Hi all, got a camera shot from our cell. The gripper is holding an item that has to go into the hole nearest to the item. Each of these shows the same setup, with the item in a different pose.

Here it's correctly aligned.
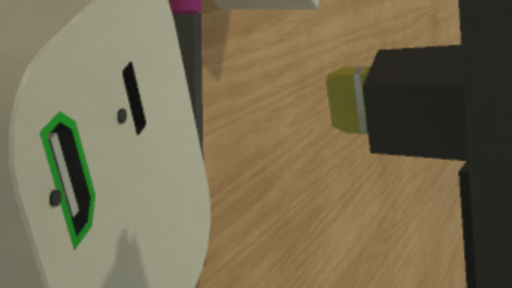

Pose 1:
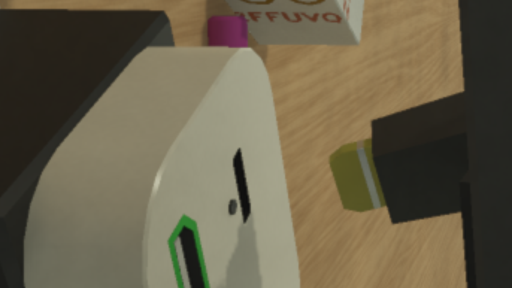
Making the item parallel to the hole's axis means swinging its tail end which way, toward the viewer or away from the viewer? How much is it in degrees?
toward, 5°
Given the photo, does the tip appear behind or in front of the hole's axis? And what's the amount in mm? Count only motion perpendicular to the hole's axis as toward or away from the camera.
behind, 1.6 mm
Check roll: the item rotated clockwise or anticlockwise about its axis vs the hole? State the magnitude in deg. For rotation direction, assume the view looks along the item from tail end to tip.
clockwise, 3°
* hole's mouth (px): x=242, y=186
